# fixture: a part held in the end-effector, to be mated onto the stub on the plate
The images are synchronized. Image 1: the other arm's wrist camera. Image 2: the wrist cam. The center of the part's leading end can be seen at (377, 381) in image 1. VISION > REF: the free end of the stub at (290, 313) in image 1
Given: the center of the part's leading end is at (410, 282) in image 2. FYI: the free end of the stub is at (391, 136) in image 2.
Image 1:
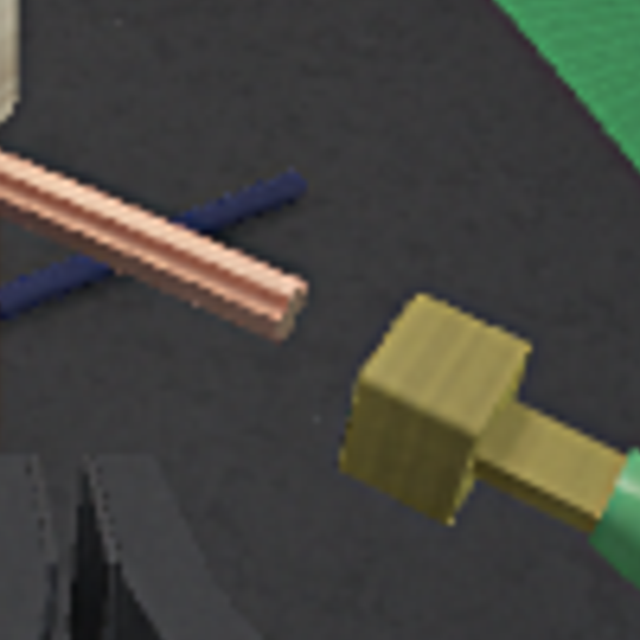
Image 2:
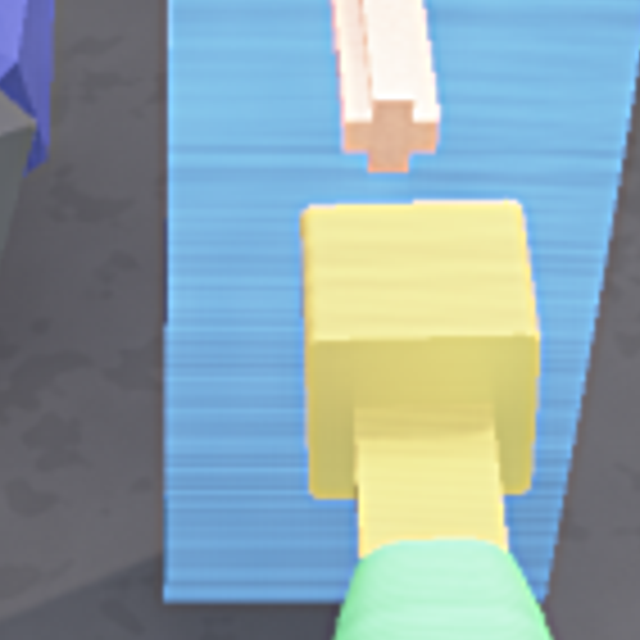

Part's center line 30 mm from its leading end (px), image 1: (604, 493)
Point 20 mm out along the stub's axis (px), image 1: (443, 384)
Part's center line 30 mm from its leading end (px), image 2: (434, 574)
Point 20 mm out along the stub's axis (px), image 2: (410, 306)
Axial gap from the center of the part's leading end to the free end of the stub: 12.0 mm
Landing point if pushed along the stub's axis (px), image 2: (399, 183)
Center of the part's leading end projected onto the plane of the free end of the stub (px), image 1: (288, 339)
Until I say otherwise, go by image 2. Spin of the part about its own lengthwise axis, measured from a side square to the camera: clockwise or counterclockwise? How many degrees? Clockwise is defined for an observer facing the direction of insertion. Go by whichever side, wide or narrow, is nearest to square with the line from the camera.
Clockwise, 4°
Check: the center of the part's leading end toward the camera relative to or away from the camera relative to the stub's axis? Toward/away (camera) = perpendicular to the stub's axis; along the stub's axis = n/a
Away
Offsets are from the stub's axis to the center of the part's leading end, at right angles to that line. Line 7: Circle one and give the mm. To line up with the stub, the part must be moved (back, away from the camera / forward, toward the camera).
Forward, toward the camera, 5.0 mm
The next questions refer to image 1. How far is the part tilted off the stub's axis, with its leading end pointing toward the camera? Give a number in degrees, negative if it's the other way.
-1
